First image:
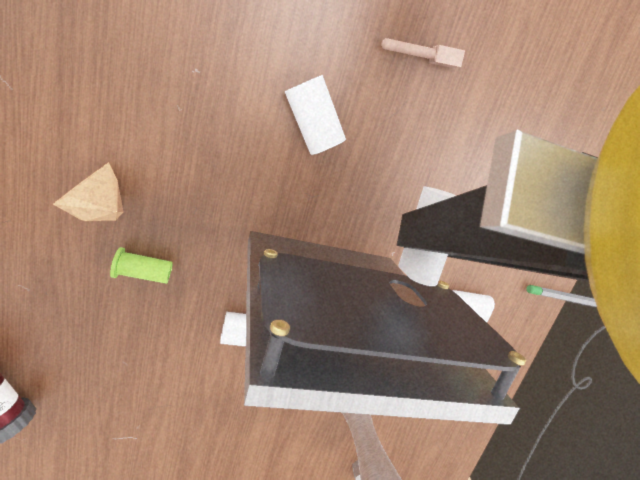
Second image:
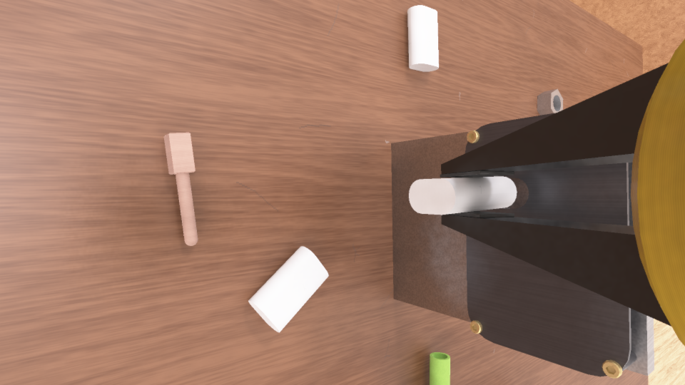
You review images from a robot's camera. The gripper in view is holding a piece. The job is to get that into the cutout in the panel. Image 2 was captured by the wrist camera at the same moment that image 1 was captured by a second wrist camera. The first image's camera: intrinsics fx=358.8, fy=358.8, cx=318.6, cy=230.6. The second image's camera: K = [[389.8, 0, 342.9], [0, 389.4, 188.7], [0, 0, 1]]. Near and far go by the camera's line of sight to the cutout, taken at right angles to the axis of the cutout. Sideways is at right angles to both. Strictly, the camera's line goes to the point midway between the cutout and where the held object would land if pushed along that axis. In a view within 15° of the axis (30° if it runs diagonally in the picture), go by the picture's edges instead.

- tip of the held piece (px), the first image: (416, 274)
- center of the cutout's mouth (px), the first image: (407, 292)
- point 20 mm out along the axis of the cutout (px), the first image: (422, 255)
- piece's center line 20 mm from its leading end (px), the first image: (430, 234)
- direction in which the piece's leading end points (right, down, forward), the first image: [-0.23, 0.94, 0.27]
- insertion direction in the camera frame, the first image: [-0.27, 0.92, 0.30]
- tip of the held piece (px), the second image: (491, 192)
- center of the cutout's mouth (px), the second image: (503, 193)
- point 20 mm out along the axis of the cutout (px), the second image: (478, 194)
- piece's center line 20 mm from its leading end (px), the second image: (463, 194)
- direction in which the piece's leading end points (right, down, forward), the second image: [0.82, -0.04, 0.57]
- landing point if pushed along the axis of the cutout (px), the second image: (504, 191)
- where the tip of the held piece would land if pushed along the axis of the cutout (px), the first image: (409, 293)
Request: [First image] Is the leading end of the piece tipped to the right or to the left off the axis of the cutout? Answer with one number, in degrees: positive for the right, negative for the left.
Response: +3
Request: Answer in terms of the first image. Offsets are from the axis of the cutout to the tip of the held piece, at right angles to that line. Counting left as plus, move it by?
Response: 1 mm
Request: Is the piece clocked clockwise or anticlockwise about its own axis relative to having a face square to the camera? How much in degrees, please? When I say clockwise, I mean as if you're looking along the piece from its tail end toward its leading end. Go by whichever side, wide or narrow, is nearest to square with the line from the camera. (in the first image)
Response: 32 deg anticlockwise
